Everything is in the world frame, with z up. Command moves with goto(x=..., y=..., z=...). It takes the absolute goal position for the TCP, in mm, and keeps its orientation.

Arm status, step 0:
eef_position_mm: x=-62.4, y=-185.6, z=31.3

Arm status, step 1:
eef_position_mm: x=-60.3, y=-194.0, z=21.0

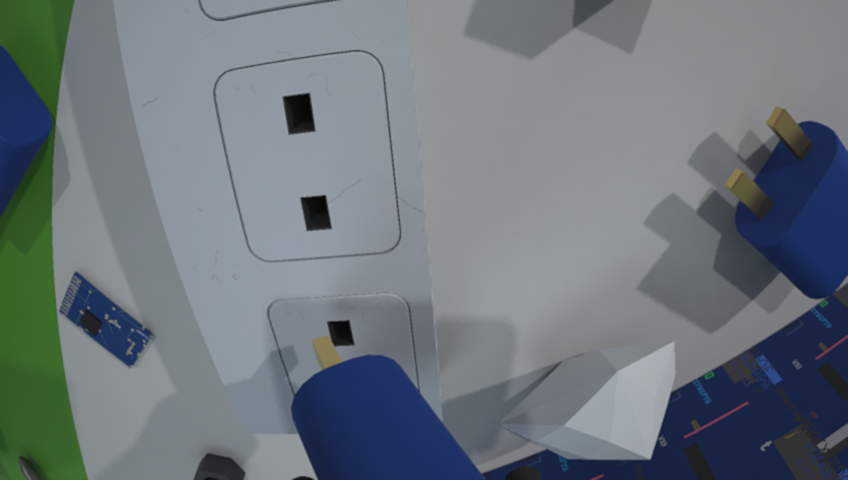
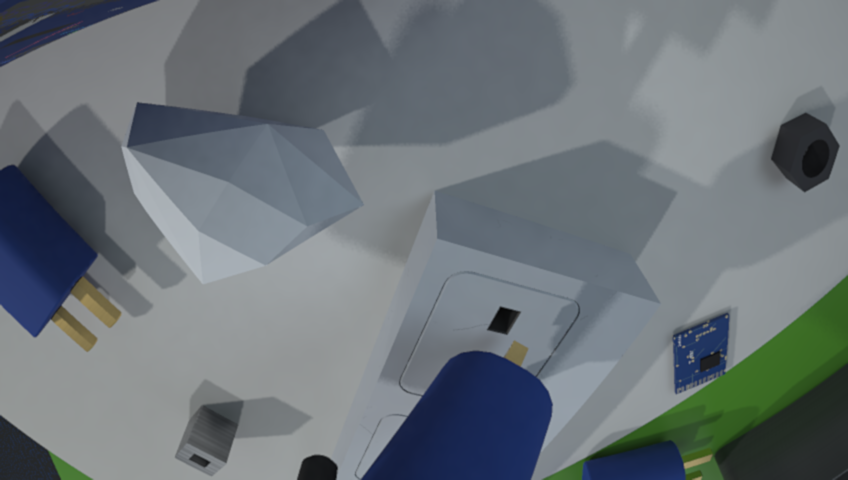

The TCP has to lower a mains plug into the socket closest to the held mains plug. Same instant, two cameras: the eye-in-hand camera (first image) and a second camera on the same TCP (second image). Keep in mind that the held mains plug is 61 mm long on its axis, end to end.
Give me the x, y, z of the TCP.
x=-60.3, y=-194.0, z=21.0
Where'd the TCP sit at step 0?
x=-62.4, y=-185.6, z=31.3
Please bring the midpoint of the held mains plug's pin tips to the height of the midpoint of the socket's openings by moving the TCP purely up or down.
goto(x=-60.3, y=-194.0, z=13.3)
